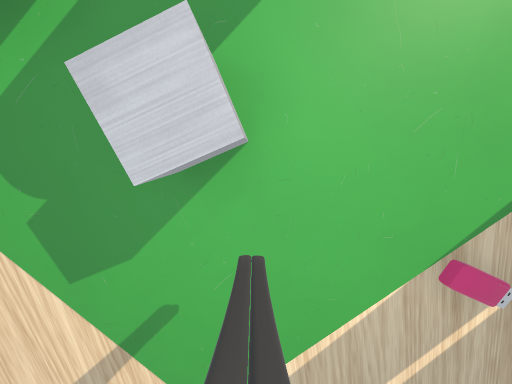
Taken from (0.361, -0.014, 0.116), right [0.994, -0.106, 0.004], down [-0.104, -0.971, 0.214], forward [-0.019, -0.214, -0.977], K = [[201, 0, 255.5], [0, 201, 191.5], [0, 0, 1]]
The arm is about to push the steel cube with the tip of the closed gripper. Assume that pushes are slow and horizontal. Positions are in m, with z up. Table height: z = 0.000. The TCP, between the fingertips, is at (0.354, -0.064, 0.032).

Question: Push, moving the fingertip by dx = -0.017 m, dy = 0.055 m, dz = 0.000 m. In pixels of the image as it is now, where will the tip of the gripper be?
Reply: (193, 141)

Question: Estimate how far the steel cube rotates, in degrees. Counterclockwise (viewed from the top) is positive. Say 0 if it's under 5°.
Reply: 0
